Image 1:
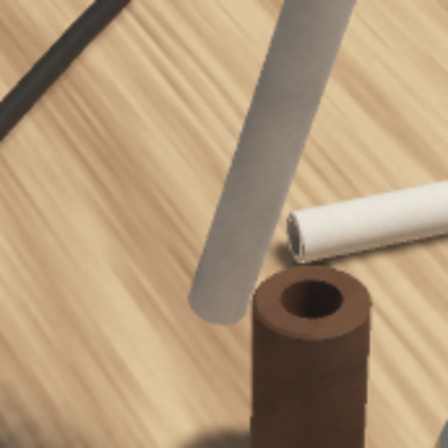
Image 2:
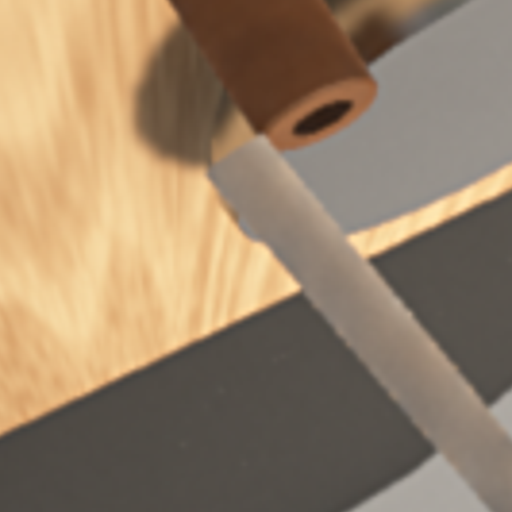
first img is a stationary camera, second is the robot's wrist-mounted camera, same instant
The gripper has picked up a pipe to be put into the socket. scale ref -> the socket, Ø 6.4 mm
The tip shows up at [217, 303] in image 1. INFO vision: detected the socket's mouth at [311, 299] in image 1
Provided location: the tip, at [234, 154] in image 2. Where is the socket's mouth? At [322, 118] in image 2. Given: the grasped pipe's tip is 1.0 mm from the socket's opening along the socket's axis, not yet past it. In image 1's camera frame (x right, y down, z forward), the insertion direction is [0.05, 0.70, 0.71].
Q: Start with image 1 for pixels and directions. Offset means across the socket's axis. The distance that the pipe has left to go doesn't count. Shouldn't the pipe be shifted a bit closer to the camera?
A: No
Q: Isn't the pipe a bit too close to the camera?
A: Yes
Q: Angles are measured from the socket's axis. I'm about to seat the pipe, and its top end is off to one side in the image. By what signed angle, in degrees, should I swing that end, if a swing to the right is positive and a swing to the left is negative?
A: -14°
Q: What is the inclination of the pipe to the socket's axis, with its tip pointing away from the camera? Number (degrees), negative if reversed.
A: 6
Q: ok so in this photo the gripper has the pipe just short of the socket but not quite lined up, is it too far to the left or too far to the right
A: too far to the left
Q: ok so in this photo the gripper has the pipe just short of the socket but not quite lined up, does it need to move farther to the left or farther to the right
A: farther to the right
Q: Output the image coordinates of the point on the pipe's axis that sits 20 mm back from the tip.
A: [267, 153]
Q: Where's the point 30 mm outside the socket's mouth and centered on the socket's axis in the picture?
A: [319, 40]
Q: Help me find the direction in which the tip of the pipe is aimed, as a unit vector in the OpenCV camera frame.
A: [-0.19, 0.60, 0.77]
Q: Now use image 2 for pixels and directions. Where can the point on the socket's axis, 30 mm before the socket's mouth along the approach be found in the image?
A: [493, 381]
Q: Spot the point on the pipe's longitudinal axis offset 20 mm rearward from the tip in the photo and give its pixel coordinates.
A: [380, 329]
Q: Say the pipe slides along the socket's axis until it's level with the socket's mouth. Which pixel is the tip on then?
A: [228, 145]
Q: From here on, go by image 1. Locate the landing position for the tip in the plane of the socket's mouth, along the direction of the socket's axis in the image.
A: [217, 310]
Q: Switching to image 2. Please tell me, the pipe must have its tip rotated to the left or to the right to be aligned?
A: To the right.
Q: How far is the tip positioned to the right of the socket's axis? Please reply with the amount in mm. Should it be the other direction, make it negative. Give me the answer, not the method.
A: -8.4
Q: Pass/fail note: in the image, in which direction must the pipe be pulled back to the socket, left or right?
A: Right
